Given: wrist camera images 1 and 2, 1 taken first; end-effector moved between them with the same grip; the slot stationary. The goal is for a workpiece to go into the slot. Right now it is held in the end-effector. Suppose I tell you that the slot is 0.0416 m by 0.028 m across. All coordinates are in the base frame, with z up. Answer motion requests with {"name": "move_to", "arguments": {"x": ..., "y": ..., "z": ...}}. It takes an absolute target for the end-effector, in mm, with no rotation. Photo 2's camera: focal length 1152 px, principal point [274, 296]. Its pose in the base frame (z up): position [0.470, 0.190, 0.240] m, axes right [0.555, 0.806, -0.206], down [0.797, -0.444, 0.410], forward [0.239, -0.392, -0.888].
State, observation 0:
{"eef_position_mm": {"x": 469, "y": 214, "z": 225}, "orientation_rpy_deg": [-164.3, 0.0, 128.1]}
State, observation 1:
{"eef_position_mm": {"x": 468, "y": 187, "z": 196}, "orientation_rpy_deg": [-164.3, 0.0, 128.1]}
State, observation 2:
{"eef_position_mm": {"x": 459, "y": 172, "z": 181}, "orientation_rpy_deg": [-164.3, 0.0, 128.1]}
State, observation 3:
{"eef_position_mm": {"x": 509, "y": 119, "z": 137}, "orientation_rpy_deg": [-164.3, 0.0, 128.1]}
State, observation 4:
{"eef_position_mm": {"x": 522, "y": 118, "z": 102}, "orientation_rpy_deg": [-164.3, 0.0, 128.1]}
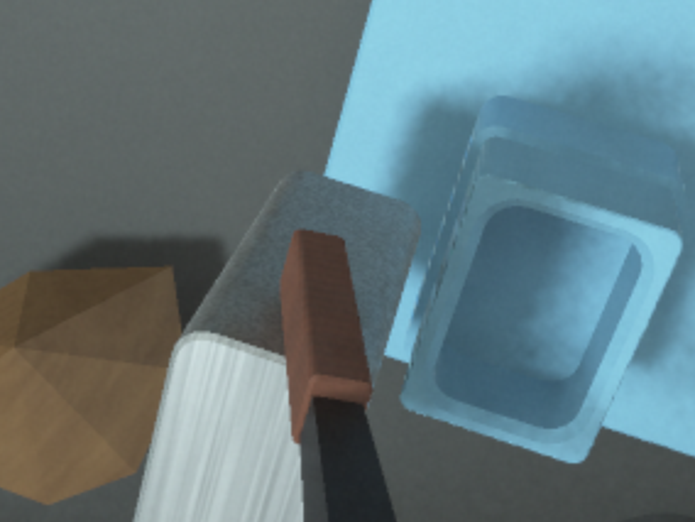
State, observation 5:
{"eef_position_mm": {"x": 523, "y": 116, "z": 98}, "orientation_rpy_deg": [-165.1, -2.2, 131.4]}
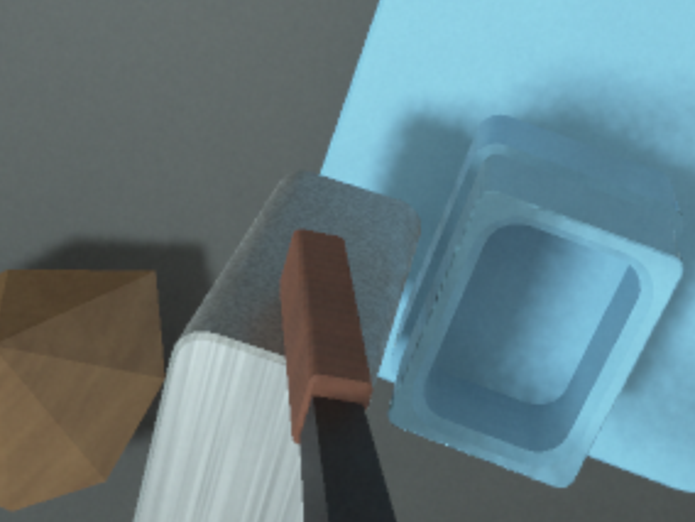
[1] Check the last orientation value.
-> [-165.1, -2.2, 131.4]
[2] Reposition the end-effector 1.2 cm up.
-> {"name": "move_to", "arguments": {"x": 523, "y": 116, "z": 110}}
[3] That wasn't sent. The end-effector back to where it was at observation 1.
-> {"name": "move_to", "arguments": {"x": 468, "y": 187, "z": 196}}
